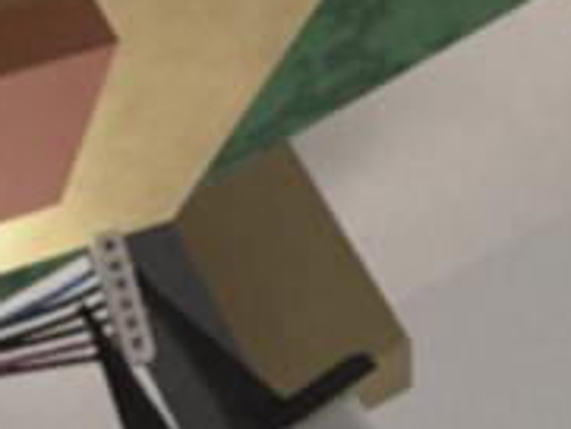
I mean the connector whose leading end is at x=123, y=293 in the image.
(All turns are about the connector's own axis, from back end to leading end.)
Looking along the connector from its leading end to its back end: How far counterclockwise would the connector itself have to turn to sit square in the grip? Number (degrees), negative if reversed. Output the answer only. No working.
19

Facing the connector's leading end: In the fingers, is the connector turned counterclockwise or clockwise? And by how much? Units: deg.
19° clockwise

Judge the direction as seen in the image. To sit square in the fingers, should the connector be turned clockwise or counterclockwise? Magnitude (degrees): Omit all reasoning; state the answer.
19° counterclockwise

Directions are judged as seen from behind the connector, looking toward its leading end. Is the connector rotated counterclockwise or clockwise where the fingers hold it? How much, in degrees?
19° counterclockwise
